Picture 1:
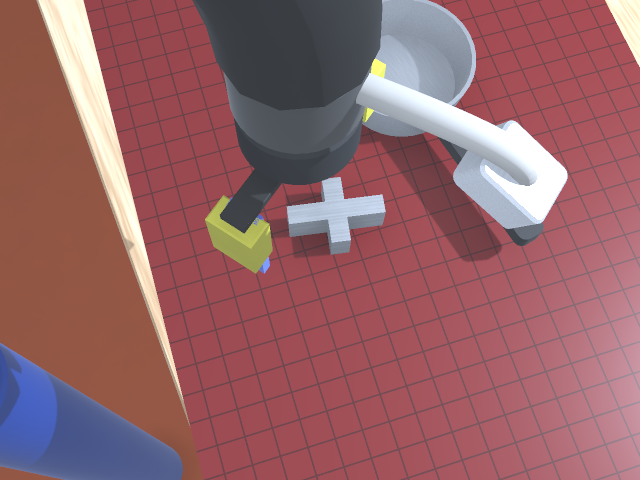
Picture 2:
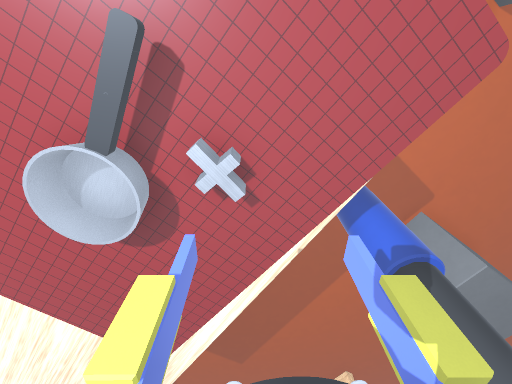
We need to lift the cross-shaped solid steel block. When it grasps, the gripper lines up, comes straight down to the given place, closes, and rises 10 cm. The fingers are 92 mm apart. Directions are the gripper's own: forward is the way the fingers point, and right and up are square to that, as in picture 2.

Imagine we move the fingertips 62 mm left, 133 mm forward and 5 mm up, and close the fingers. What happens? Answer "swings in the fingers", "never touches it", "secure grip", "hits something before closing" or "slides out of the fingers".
secure grip
